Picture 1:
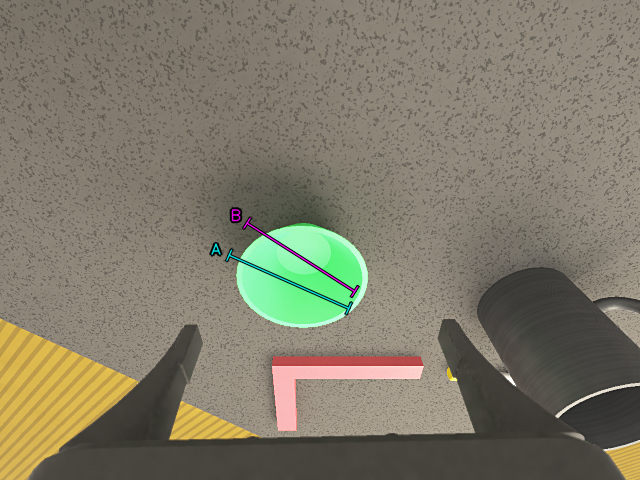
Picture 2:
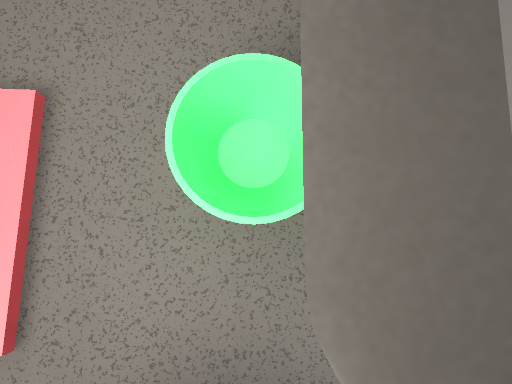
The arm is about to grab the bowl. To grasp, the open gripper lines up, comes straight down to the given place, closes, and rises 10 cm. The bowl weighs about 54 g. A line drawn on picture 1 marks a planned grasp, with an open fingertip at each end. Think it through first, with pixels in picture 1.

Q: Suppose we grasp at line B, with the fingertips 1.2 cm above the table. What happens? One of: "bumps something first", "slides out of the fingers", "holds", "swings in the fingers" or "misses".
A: Open fingertips: (247, 223) and (354, 291)
Way in: clear.
The fingers overlap it by 2.6 cm from their tips.
Width at the pads: 8.5 cm
Once gripped, the pads press on it head-on.
Weight: about 54 g
Center of mass: (303, 263), 0.2 cm horizontally from the middle of where it's gripped
The pads can hold that.
Answer: holds
